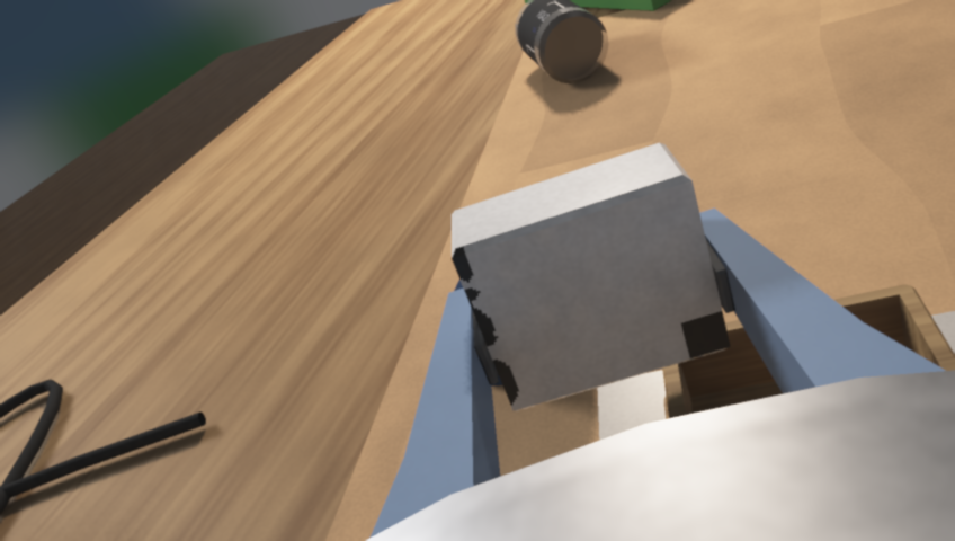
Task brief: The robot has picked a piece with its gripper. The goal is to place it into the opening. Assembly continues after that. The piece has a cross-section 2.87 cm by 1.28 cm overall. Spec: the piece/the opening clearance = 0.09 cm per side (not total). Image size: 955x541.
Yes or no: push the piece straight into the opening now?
No. Swing the piece's top 4° closer to the camera, pivoting on its lower end. Roll it 9° clockwise, as seen from its top. Shift the piece 23 mm right. Then push it straight in.
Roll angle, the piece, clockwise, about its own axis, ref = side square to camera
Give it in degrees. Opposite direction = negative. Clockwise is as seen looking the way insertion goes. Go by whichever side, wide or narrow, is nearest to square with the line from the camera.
0
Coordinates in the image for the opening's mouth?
[794, 352]
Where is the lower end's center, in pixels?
[612, 356]
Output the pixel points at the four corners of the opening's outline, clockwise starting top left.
[674, 341], [899, 294], [940, 365], [685, 413]
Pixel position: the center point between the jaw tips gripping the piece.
[583, 267]
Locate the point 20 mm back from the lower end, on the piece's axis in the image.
[572, 229]
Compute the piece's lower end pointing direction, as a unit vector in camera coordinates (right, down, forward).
[0.32, 0.83, 0.45]
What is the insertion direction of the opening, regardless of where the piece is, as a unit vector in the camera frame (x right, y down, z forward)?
[0.35, 0.79, 0.51]
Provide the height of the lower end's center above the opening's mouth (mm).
7 mm
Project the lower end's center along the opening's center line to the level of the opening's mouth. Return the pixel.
[625, 392]
